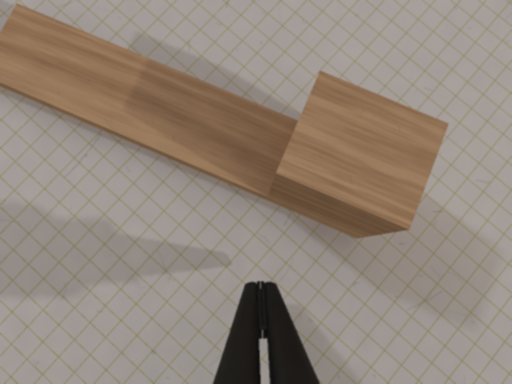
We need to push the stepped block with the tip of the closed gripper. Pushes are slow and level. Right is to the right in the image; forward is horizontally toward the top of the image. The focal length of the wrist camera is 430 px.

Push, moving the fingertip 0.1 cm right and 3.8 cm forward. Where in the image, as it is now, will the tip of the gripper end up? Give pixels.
[263, 176]

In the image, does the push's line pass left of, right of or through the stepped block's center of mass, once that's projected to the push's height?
Through it

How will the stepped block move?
It slides along with almost no turn.
